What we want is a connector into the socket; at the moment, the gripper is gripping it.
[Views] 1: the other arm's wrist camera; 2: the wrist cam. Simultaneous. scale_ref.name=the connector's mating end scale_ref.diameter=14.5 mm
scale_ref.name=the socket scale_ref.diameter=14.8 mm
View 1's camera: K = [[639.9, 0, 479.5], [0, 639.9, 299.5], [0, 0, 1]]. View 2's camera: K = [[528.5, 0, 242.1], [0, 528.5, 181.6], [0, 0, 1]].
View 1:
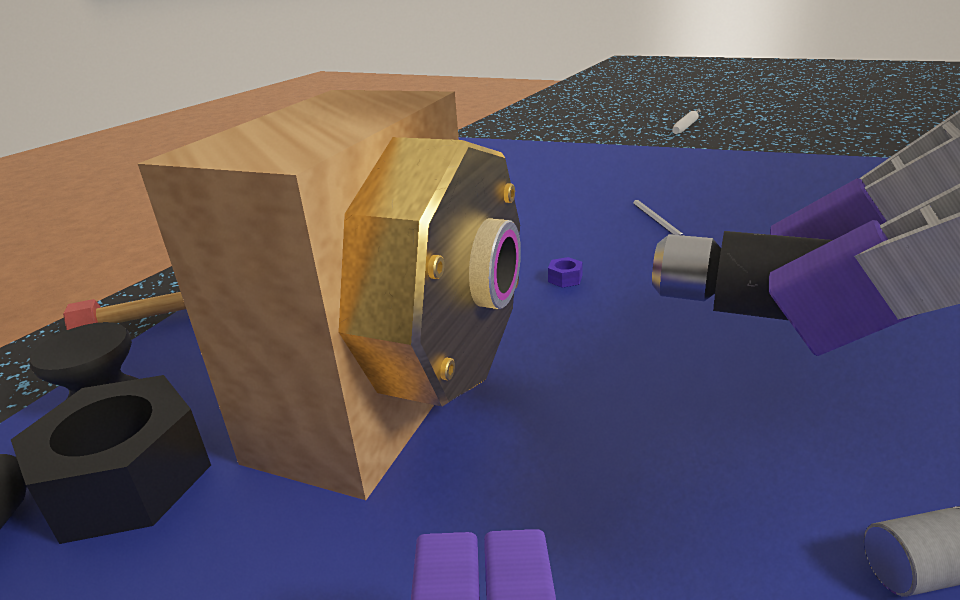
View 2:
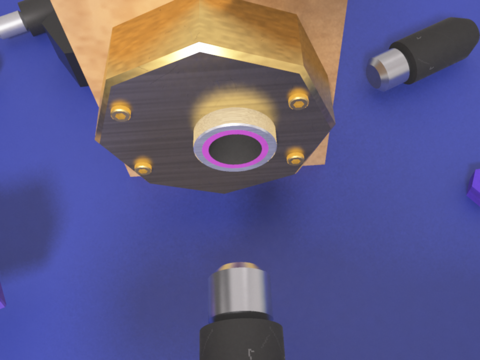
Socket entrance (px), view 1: [506, 265]
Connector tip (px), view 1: [655, 264]
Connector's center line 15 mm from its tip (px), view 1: [723, 271]
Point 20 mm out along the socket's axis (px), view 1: [582, 273]
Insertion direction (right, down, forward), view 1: [-0.92, -0.13, 0.36]
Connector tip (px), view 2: [238, 270]
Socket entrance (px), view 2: [235, 150]
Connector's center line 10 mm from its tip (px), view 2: [240, 312]
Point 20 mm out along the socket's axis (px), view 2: [237, 213]
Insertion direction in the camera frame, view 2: [-0.04, -0.85, 0.52]
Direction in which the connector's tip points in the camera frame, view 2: [-0.04, -0.85, 0.52]
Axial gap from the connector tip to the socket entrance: 37 mm
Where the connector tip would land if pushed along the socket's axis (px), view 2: [233, 139]
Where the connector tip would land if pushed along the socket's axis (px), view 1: [505, 248]
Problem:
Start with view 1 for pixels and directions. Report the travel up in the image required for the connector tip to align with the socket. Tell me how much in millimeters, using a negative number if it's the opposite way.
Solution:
-4
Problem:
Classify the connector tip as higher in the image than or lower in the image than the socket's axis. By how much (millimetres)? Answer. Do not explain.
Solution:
4 mm higher
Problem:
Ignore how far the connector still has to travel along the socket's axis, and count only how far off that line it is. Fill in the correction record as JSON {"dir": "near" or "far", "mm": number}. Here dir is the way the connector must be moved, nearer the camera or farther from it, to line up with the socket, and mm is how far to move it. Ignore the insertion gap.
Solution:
{"dir": "far", "mm": 2}
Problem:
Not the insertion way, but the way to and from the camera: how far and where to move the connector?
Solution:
2 mm farther from the camera
